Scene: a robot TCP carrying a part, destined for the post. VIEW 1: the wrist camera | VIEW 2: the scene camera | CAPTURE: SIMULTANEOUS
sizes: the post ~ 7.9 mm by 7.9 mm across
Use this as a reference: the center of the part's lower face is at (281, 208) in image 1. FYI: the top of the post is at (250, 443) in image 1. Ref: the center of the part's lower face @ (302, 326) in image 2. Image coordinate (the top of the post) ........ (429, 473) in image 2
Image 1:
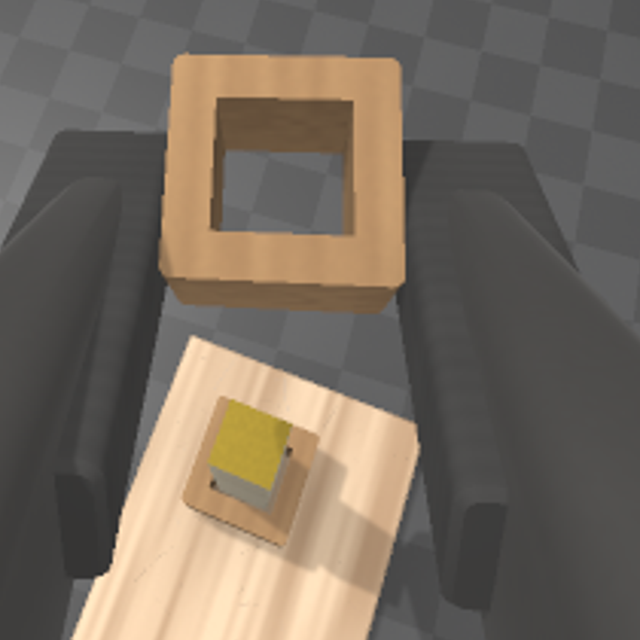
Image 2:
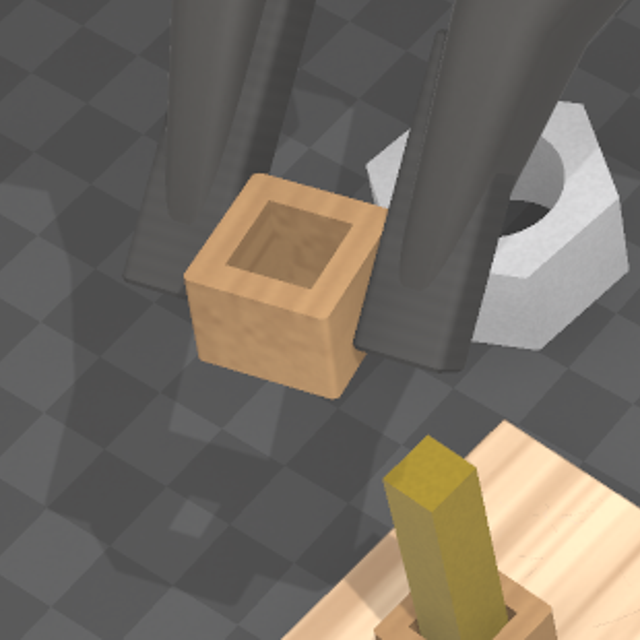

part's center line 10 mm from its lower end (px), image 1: (282, 175)
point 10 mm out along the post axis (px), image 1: (249, 433)
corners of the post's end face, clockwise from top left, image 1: (230, 398), (292, 423), (270, 490), (207, 463)
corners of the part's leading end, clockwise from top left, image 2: (268, 253), (405, 293), (337, 402), (196, 360)
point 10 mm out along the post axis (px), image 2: (418, 424)
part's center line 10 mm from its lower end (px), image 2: (292, 262)
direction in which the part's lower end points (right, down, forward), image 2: [-0.03, 0.72, 0.70]
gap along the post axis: 45.5 mm
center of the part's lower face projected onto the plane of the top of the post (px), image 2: (363, 559)
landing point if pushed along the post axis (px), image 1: (272, 330)
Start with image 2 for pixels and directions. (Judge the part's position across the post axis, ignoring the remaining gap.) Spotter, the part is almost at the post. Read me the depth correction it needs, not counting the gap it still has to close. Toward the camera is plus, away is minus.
-9.6 mm
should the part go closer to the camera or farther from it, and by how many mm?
farther from the camera, 9.6 mm
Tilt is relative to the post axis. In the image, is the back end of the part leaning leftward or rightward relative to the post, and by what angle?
Rightward, 4°
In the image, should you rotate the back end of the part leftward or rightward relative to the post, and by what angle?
Leftward, 4°
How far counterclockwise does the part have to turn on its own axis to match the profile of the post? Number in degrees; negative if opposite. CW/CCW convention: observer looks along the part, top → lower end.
-18
